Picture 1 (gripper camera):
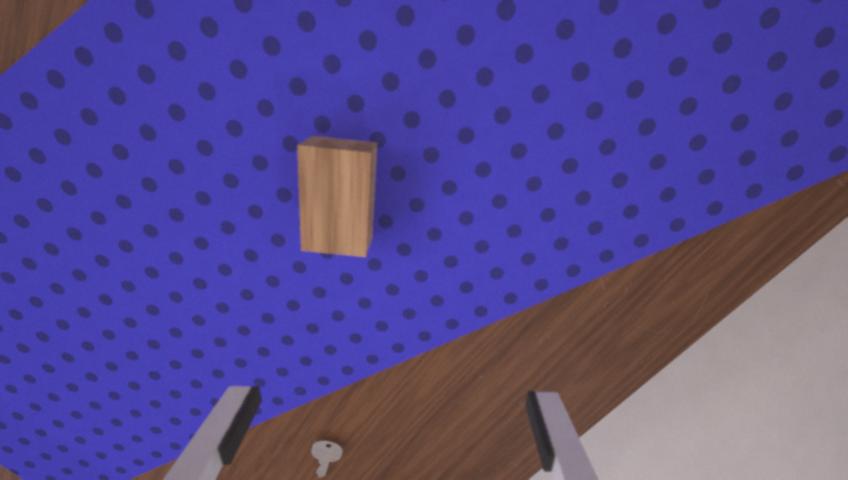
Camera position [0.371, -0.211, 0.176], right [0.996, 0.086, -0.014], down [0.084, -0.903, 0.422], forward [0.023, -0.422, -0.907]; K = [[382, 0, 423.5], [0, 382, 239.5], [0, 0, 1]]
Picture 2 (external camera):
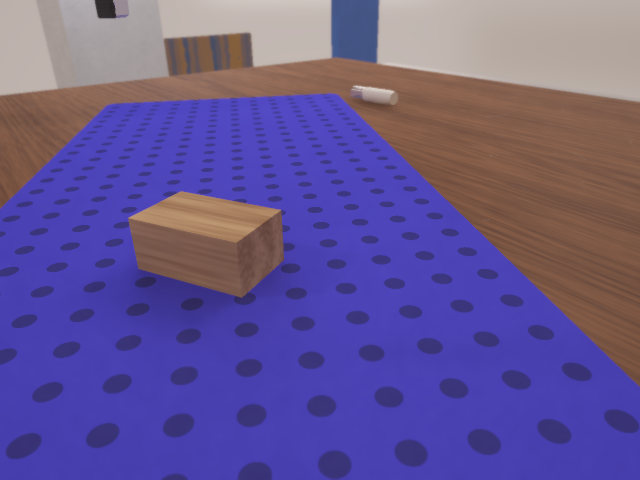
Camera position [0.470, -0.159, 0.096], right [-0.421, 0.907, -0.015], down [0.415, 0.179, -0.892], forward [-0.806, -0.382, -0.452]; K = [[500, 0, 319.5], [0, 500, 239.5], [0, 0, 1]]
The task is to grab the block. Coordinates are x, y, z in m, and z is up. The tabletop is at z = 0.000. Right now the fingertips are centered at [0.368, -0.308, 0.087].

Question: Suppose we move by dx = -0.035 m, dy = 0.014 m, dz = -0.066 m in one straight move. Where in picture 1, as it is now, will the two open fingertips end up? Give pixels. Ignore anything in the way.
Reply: [239, 249] and [423, 252]

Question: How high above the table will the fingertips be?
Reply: 0.021 m

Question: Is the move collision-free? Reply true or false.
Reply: true
